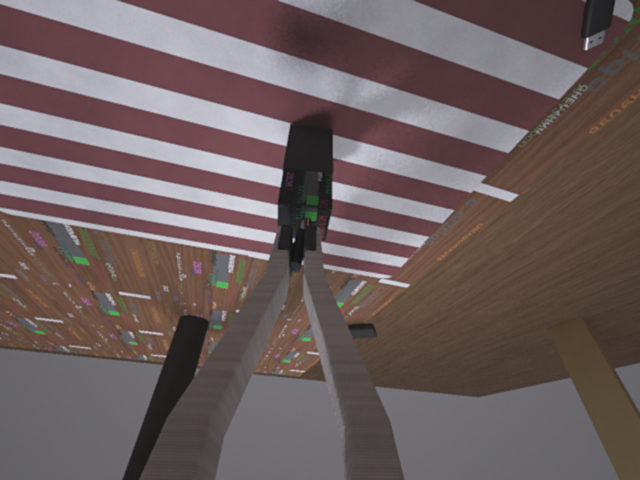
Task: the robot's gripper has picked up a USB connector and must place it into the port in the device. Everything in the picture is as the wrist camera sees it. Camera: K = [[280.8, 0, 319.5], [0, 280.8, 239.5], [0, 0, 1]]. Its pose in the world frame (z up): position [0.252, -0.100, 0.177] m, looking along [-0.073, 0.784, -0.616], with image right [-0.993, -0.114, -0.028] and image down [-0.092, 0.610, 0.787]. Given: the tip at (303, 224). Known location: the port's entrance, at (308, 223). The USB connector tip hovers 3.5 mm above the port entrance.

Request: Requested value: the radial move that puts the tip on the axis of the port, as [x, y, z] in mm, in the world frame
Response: [-2.3, 2.2, 0.0]
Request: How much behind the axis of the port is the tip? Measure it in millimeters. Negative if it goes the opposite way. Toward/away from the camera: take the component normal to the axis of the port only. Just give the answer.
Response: -2.3
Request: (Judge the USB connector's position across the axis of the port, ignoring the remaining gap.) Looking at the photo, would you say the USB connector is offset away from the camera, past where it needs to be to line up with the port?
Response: No
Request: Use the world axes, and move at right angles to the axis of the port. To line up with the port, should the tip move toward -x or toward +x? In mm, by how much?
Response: -x, 2.3 mm
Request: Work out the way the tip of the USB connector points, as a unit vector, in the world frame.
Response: [-0.09, 0.00, -1.00]
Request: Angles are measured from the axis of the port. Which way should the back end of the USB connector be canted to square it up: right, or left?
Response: It should be canted right.
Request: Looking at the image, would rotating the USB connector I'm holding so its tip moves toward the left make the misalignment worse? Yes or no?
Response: No
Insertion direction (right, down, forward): [0.03, -0.79, 0.62]
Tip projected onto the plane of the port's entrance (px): (304, 219)
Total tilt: 4.9°
